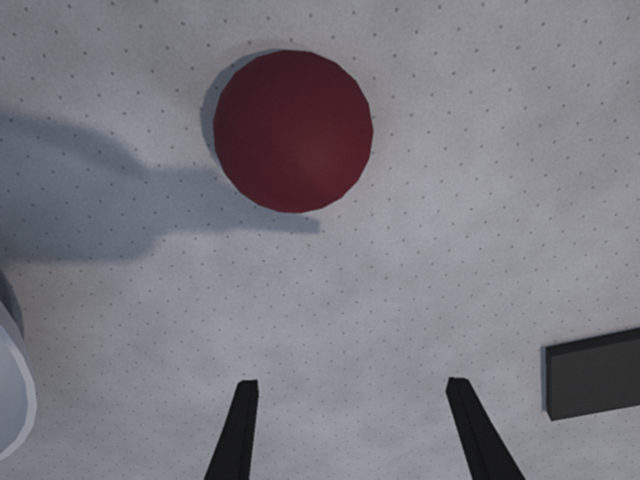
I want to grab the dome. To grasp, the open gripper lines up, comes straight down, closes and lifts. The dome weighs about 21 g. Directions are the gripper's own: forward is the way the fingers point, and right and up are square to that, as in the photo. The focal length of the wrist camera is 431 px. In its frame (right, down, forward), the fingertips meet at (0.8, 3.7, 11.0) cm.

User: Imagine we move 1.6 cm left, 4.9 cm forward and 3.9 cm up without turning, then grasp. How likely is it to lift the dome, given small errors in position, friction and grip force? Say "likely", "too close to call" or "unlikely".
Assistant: too close to call
